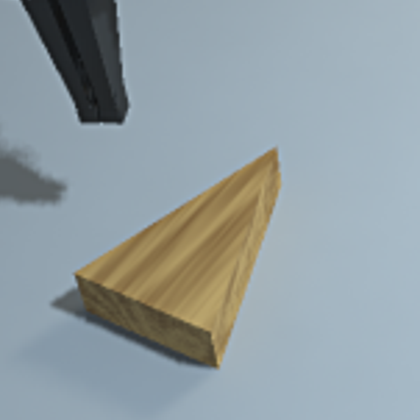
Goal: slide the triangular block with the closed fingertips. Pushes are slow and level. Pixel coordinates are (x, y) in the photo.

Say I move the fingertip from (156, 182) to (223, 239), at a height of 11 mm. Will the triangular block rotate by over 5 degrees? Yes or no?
Yes
